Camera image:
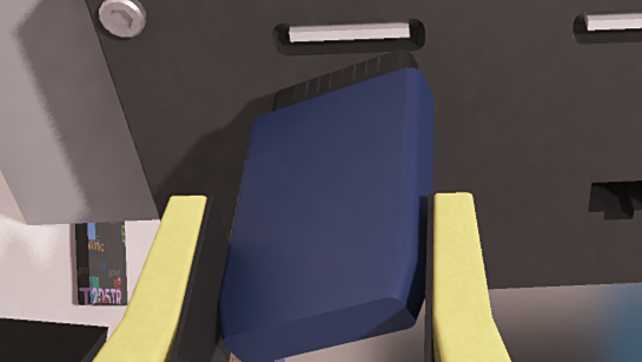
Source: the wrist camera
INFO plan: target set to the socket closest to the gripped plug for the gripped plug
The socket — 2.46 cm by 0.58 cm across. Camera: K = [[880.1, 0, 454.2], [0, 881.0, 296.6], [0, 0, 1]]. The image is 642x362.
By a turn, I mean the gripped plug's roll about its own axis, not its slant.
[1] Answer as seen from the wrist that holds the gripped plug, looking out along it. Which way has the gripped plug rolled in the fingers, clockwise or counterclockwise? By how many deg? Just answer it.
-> Counterclockwise, 21°

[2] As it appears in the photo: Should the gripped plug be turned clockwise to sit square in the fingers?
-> Yes
